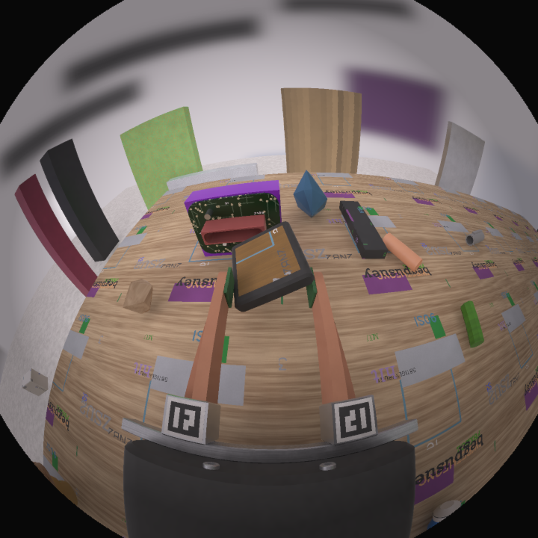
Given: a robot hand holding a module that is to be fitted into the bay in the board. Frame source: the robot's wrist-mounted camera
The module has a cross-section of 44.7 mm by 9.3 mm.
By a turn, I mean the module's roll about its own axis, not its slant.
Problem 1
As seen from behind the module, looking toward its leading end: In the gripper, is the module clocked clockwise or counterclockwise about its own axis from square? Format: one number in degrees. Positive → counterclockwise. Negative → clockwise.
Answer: 25
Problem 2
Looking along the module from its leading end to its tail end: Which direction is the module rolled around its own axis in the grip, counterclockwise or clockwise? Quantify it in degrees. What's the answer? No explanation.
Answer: clockwise, 25 deg
